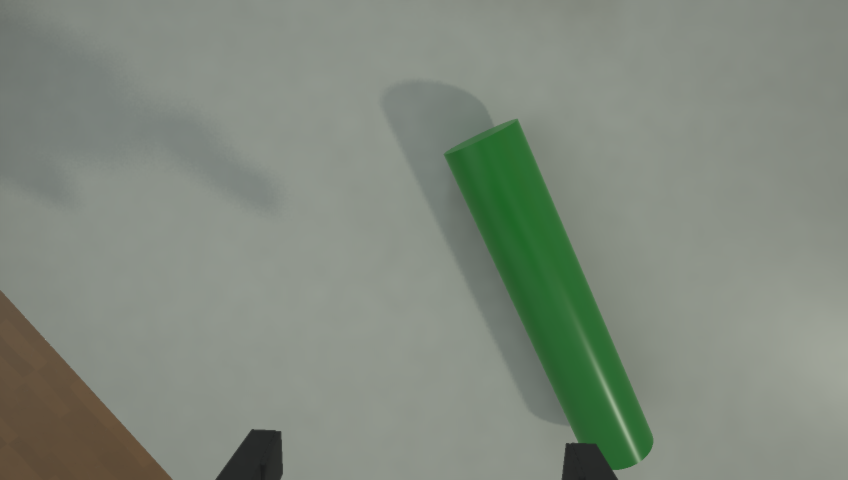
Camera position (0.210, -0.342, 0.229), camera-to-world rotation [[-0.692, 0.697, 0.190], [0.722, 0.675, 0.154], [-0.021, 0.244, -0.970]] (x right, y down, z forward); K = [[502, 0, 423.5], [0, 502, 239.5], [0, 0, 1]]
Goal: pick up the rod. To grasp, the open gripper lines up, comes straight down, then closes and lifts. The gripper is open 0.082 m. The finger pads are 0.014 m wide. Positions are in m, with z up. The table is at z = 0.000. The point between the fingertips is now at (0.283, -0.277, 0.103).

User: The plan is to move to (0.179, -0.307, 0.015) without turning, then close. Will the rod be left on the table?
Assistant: Yes.

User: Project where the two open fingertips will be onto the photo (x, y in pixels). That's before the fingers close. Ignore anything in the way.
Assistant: (449, 113) and (649, 119)
